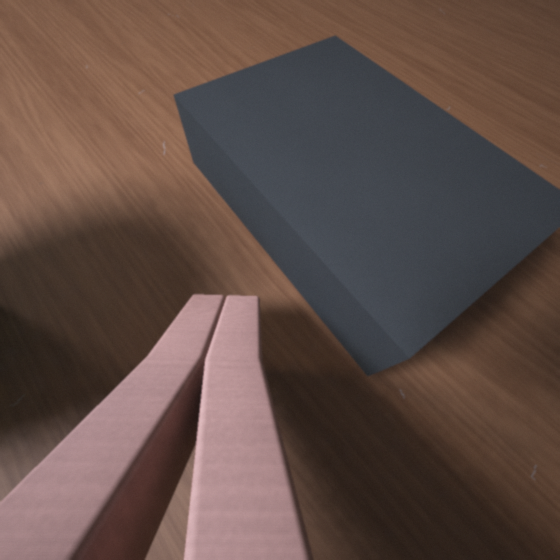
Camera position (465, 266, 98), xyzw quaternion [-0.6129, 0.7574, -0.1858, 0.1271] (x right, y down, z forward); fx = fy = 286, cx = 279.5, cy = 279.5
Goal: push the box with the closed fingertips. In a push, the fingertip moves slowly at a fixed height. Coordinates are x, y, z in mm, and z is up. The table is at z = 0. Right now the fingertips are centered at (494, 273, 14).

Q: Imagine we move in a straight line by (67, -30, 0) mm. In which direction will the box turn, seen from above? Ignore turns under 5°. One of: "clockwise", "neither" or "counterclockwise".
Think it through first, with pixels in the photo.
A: The push goes from (227, 320) to (277, 155).
In the photo, it goes mostly up.
The center of mass is at (349, 179). Projected to the push's height, it's at (347, 183).
The push's line passes left of the center of mass.
Pushing up, left of the center of mass, turns it clockwise.
Answer: clockwise
